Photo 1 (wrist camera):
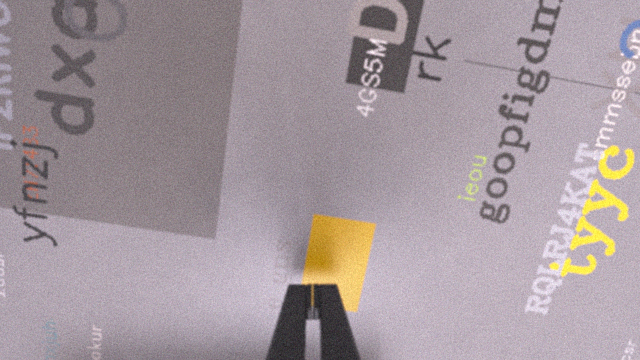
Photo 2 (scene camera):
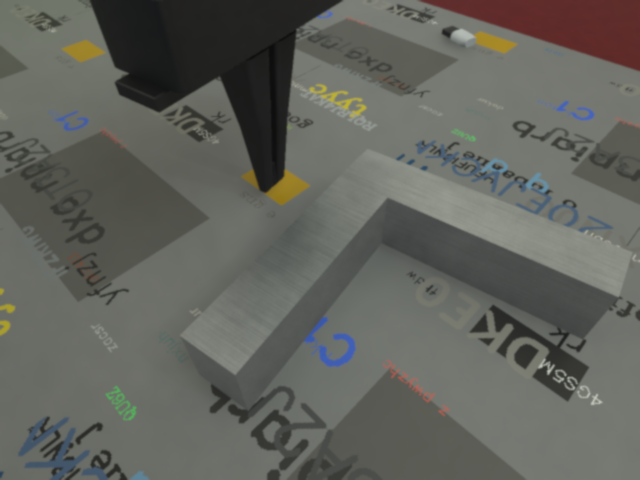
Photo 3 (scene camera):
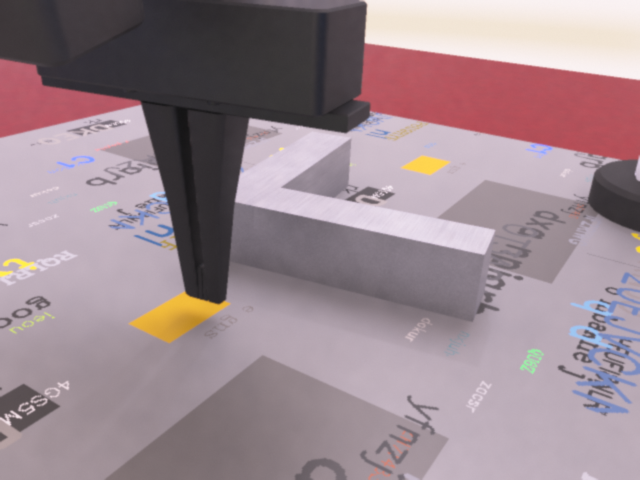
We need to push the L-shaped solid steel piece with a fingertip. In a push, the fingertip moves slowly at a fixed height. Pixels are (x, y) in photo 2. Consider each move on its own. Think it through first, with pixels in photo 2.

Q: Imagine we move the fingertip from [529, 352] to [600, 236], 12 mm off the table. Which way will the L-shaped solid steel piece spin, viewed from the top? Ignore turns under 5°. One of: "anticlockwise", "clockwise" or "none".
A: Center of mass: [392, 255]
Looking along the push, its line passes 69 mm right of the center of mass.
Pushing on the right turns it counterclockwise.
Answer: anticlockwise

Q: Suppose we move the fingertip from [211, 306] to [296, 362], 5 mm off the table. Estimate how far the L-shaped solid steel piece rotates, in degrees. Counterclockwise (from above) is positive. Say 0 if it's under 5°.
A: Center of mass: [392, 255]
Looking along the push, its line passes 64 mm right of the center of mass.
Pushing on the right turns it counterclockwise.
Answer: 20

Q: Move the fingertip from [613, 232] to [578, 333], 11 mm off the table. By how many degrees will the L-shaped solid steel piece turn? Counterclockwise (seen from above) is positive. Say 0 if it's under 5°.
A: Center of mass: [392, 255]
Looking along the push, its line passes 82 mm left of the center of mass.
Pushing on the left turns it clockwise.
Answer: -22

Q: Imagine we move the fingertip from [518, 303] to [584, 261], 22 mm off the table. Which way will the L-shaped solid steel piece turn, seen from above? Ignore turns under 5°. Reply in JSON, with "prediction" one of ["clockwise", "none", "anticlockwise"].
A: Center of mass: [392, 255]
Looking along the push, its line passes 51 mm right of the center of mass.
Pushing on the right turns it counterclockwise.
Answer: {"prediction": "anticlockwise"}

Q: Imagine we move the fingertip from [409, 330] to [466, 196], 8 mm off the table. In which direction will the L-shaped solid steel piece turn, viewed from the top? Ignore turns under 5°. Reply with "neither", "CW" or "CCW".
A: Center of mass: [392, 255]
Looking along the push, its line passes 19 mm right of the center of mass.
Pushing on the right turns it counterclockwise.
Answer: CCW
